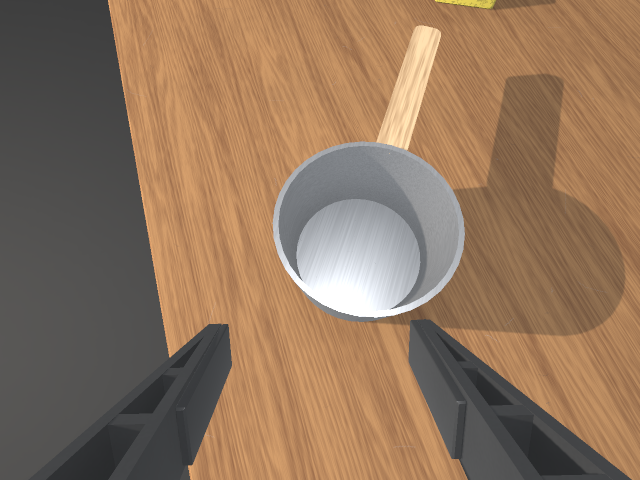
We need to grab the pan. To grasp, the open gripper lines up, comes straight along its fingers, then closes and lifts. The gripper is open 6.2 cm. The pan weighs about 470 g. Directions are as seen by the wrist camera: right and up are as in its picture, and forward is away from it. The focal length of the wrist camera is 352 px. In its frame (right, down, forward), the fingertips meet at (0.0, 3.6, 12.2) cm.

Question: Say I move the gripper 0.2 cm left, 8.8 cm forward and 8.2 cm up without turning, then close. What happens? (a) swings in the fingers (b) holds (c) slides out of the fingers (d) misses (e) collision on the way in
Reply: d
